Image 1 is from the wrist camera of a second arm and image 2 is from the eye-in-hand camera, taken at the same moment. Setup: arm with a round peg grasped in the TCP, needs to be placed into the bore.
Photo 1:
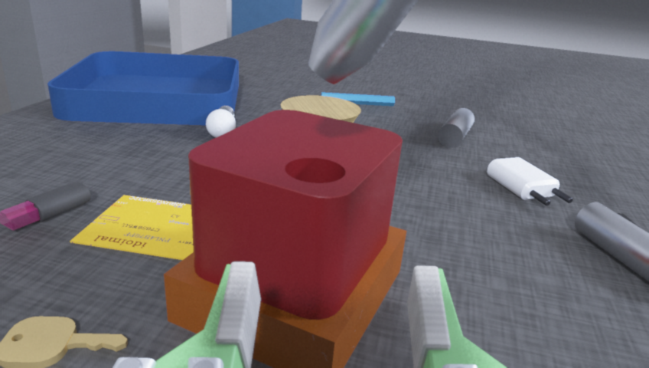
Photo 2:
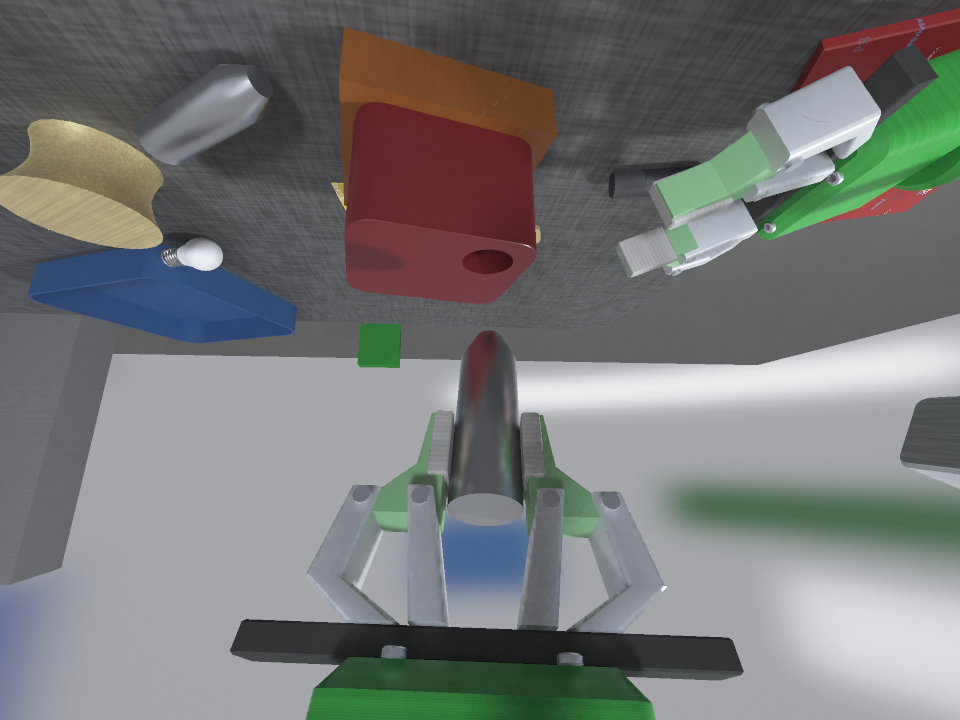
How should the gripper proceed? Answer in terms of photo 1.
Tilt the round peg's tail end 32° to the left, pivoting on its tip. Then push it straight in.
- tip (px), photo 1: [322, 73]
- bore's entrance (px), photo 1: [315, 169]
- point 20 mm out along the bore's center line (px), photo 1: [319, 116]
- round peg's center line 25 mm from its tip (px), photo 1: [368, 8]
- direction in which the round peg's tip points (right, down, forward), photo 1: [-0.58, 0.72, 0.38]
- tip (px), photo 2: [489, 340]
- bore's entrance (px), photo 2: [487, 262]
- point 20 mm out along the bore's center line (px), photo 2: [488, 306]
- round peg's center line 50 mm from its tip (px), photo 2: [486, 449]
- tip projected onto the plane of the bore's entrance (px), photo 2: [487, 262]
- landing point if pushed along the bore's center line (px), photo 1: [315, 169]
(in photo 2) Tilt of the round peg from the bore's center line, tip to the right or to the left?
right
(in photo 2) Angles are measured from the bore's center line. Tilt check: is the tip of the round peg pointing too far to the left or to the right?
right
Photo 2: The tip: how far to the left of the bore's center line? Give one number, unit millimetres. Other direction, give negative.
0.0
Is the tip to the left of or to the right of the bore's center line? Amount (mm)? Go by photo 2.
0.0 mm
